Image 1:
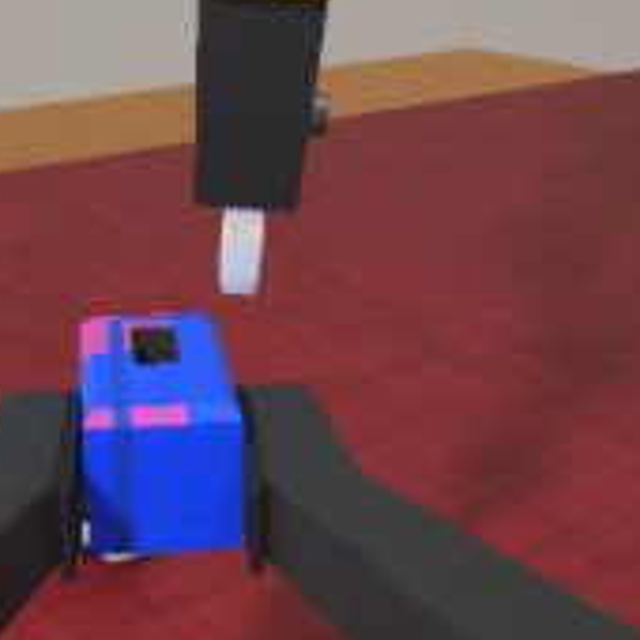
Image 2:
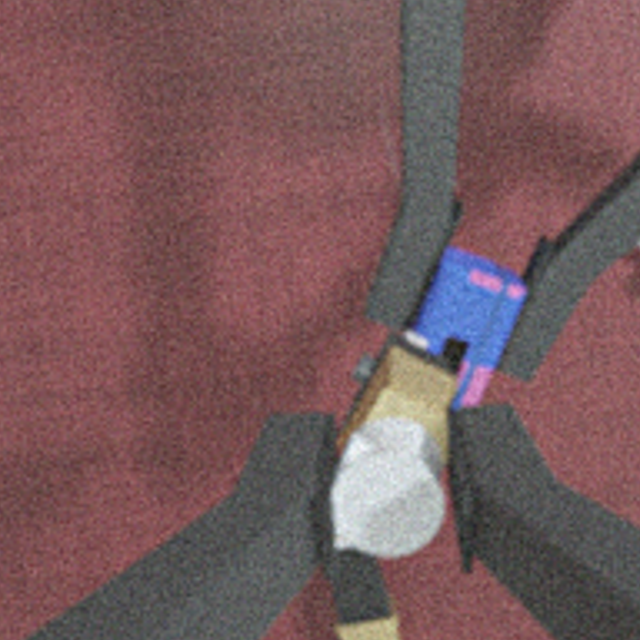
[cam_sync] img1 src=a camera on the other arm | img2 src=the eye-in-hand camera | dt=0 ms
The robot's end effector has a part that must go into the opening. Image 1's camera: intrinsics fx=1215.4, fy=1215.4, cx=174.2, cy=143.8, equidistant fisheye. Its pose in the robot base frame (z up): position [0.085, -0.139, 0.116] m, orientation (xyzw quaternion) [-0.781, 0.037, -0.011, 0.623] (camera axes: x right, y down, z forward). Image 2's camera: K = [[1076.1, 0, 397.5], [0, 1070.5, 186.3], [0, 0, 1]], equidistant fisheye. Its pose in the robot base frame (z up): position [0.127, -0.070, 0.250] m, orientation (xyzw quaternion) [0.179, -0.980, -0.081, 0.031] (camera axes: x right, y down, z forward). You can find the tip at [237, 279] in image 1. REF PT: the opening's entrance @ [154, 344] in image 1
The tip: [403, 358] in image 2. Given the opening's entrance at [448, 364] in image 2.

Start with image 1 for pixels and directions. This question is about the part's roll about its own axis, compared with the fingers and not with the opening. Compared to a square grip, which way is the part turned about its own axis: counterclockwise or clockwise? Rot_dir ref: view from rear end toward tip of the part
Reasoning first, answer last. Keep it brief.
Across its tip, its midline runs from [222, 278] to [253, 280]
Square in the fingers, that would run from [224, 281] to [251, 277]
So it's rolled about 30° clockwise
=> Clockwise
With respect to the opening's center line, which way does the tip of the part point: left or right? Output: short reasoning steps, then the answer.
Tip at [237, 279]
20 mm back along its center line: [253, 99]
If it were straight, that would be at [236, 97]
The difference has a component of 16.3 px right
At about 9.64 px/mm, that's 16.3 / 9.64 = 1.7 mm
Its rear end leans asin(1.7 / 20) = 5° that way, so its tip points left
=> Left
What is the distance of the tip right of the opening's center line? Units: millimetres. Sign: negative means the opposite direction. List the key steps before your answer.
Tip at [237, 279], opening at [154, 344]
Gap along the axis ≈ 7.3 mm
Pushed straight in, it lands at [238, 341]
Its miss has a component of 83.3 px right
Scale that way ≈ 9.11 px/mm
Offset = 83.3 / 9.11 = 9.1 mm
=> 9.1
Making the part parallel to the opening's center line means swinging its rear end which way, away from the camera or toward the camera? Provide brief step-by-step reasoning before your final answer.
If it were straight, the part would be seen about 71° from end-on
It's seen about 68° from end-on
Its rear end leans 71 - 68 = 3° toward the camera, so its tip points away from the camera
=> Away
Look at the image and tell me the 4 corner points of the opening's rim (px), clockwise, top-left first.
[132, 327], [172, 325], [179, 361], [136, 363]
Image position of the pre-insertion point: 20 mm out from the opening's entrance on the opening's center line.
[150, 167]
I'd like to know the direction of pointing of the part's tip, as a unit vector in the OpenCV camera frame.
[-0.06, 0.96, 0.27]
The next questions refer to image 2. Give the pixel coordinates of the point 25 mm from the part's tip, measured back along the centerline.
[399, 398]
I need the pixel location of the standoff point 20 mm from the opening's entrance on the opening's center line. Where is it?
[457, 404]
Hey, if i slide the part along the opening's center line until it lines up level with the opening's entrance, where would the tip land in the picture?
[402, 345]
